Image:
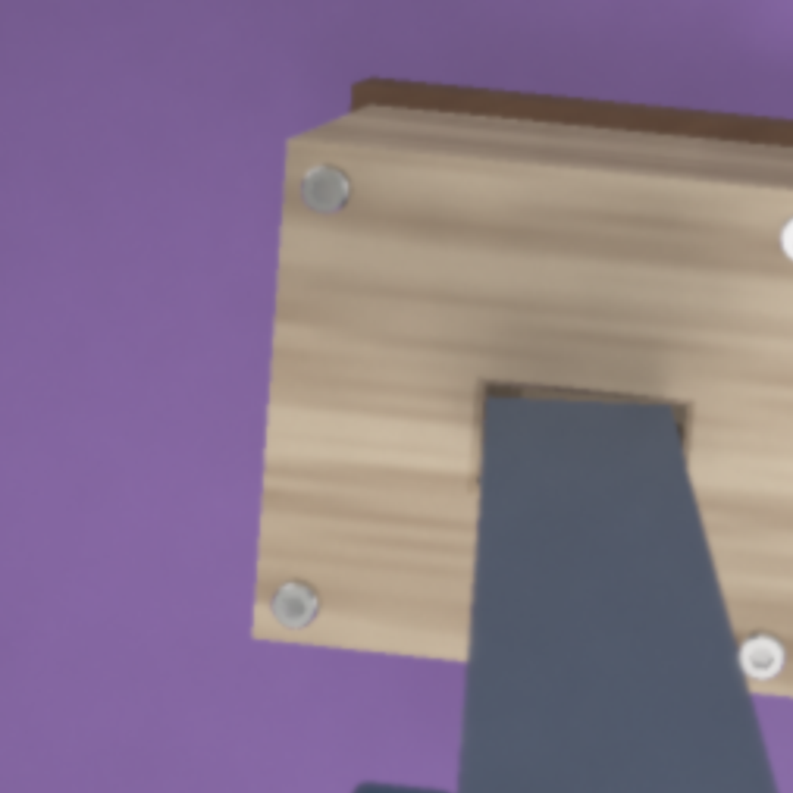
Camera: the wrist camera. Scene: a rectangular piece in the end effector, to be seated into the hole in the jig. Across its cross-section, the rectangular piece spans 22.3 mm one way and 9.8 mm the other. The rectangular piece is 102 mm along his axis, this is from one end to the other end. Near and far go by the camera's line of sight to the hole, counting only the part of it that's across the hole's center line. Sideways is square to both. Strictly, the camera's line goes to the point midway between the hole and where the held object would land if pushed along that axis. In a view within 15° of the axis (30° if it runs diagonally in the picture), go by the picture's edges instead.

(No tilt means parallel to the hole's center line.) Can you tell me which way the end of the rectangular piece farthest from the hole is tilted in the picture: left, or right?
Right
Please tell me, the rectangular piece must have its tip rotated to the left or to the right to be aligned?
To the right.
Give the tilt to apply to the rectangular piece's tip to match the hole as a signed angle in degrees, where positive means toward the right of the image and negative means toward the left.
+10°
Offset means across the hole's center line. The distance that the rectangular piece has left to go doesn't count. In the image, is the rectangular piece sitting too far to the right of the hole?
No
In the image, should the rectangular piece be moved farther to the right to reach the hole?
Yes
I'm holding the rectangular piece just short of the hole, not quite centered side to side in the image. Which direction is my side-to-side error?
Leftward.
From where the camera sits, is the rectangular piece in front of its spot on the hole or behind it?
in front
